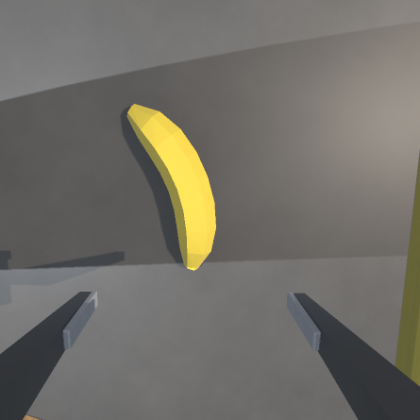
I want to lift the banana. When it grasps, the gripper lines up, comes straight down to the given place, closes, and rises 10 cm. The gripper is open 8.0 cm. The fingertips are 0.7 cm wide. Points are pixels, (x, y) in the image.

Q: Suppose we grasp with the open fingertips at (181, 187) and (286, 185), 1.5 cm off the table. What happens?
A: A finger hits the banana on the way in.
